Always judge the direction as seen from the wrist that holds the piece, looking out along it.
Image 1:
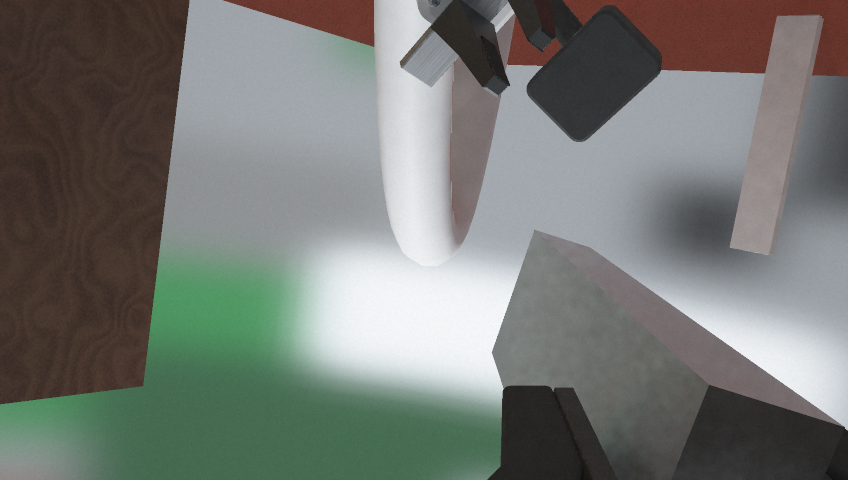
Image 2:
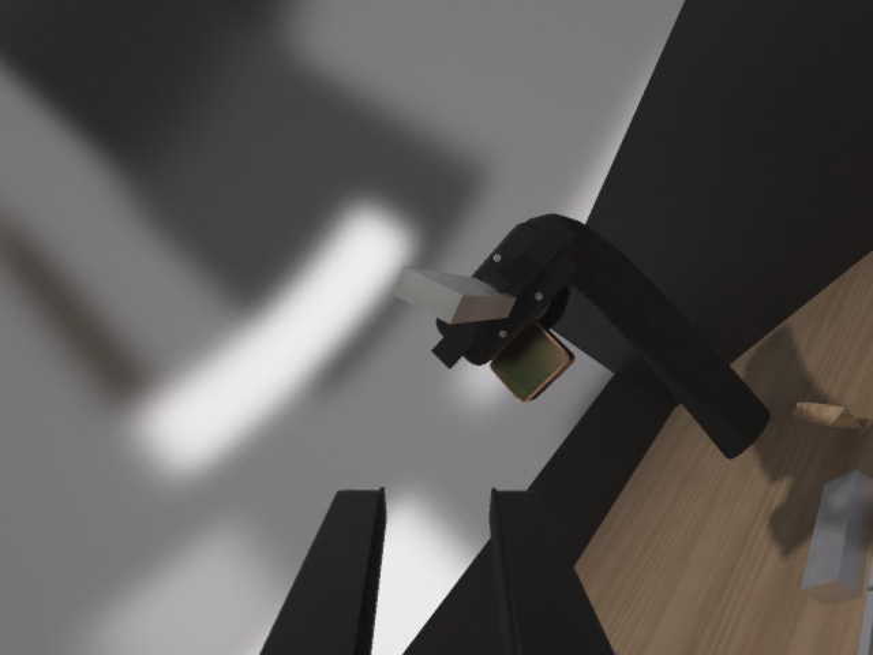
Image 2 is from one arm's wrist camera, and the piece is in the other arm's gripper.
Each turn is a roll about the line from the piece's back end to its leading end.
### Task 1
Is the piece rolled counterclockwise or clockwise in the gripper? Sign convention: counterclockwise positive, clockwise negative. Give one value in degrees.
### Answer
-18
